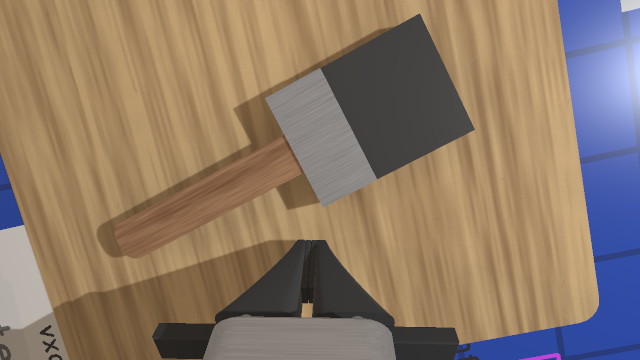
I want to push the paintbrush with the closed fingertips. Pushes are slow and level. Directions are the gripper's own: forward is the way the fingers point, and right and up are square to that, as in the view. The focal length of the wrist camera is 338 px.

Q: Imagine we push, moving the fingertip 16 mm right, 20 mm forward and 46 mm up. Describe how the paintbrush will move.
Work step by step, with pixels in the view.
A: The push goes from (311, 247) to (348, 134).
In the view, it goes mostly up.
The center of mass is at (310, 145).
The push's line passes right of the center of mass.
Pushing up, right of the center of mass, turns it counterclockwise.
Answer: It slides, and turns counterclockwise by about 20° (seen from above).
